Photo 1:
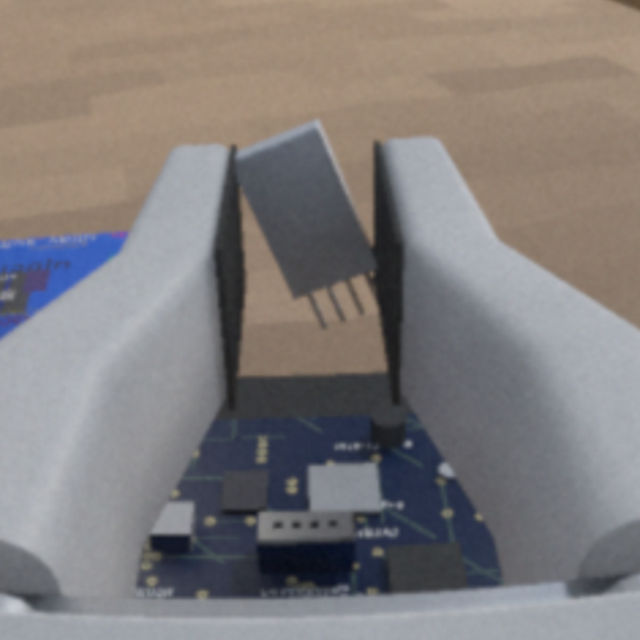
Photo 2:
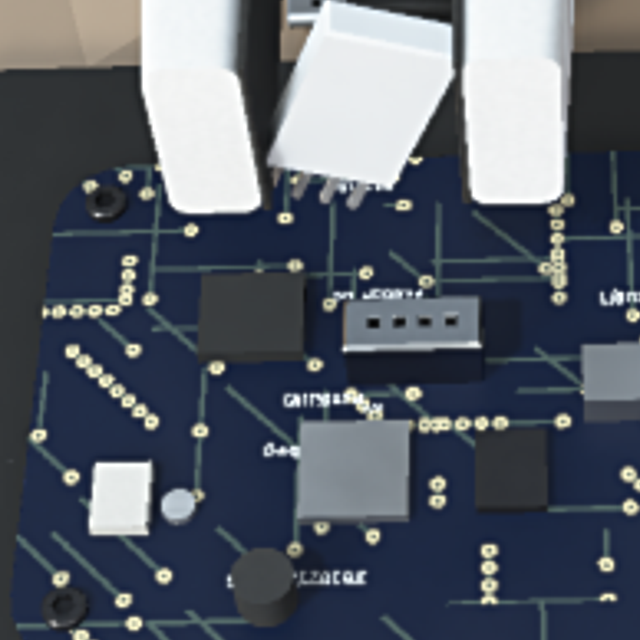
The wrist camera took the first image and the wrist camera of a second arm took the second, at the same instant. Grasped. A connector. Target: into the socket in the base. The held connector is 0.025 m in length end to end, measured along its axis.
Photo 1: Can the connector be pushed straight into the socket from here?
No. Tilt the connector's top 21° right and 3° to the near side, pivoting on its tip. Shift the connector 6.9 mm left and 6.9 mm to the near side. Then guide it straight in.
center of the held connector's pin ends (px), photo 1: (353, 317)
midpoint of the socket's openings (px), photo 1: (305, 524)
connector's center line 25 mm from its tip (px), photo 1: (275, 143)
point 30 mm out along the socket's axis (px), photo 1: (298, 349)
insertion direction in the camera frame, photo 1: [0.04, 0.90, 0.44]
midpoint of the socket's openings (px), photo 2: (412, 321)
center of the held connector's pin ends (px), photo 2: (310, 196)
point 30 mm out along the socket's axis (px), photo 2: (391, 133)
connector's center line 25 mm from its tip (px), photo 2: (392, 32)
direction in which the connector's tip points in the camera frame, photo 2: [-0.32, 0.51, 0.80]
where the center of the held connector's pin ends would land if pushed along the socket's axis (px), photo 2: (339, 380)
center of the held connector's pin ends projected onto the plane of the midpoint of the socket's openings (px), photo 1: (353, 490)
